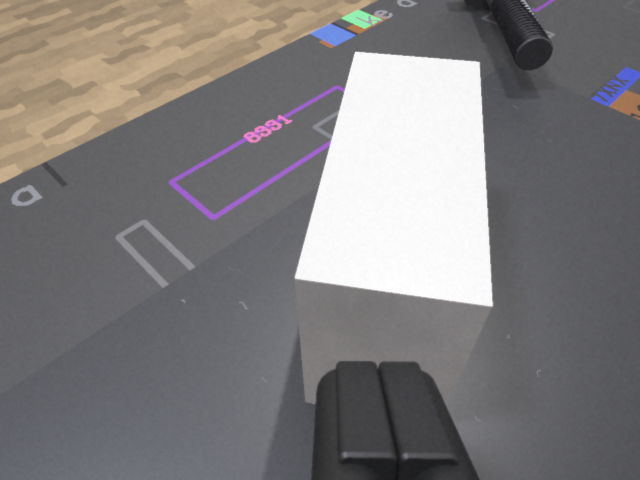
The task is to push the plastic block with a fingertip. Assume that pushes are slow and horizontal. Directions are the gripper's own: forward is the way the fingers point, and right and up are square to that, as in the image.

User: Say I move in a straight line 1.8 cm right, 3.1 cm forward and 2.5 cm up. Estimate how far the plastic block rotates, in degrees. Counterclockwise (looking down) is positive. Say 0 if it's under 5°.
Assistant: 12

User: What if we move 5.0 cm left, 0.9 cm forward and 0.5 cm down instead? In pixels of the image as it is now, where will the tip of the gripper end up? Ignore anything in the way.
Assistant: [156, 409]

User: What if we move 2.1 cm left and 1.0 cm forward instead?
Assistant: [283, 386]
